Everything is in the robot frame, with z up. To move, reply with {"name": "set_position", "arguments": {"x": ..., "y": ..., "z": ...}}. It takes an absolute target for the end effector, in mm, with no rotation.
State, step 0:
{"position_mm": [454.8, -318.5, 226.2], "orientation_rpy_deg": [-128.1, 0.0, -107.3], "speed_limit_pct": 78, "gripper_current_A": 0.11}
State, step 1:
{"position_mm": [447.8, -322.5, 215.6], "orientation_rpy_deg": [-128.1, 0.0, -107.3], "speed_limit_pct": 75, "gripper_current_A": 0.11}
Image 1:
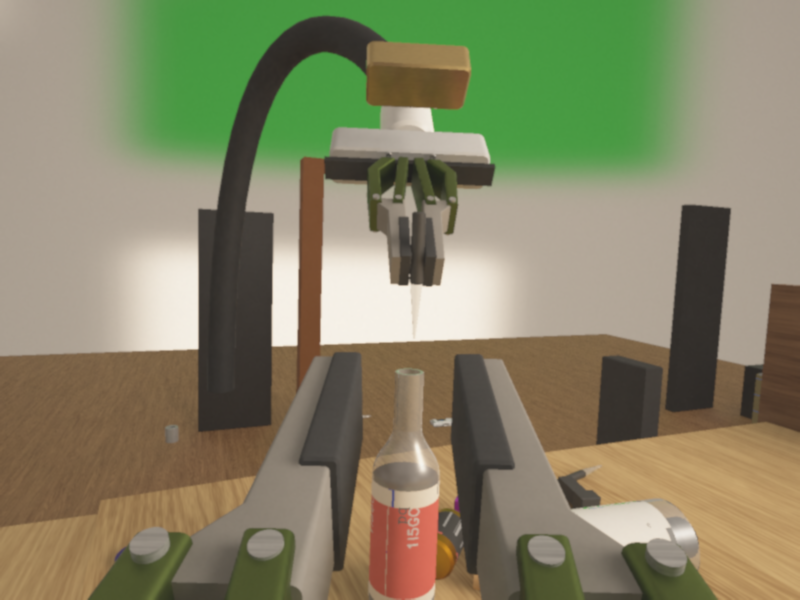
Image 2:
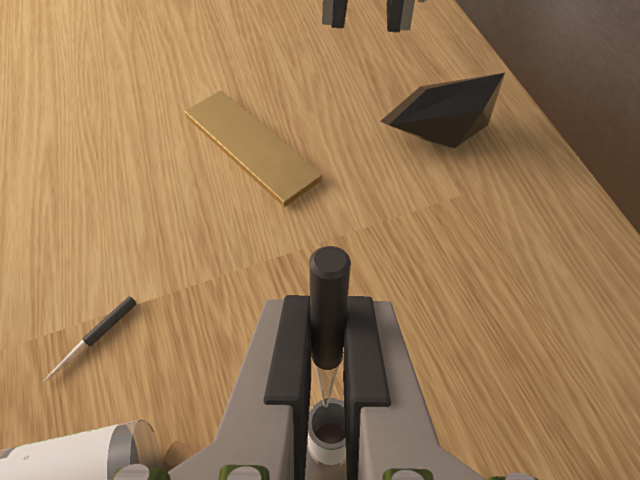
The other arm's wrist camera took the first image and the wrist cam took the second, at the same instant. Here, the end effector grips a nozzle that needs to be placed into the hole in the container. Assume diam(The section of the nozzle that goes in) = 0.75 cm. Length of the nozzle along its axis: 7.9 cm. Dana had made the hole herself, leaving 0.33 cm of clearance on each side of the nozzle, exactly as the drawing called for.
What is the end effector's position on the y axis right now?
-322.5 mm
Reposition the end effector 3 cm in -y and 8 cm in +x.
{"name": "set_position", "arguments": {"x": 527.8, "y": -352.5, "z": 215.6}}
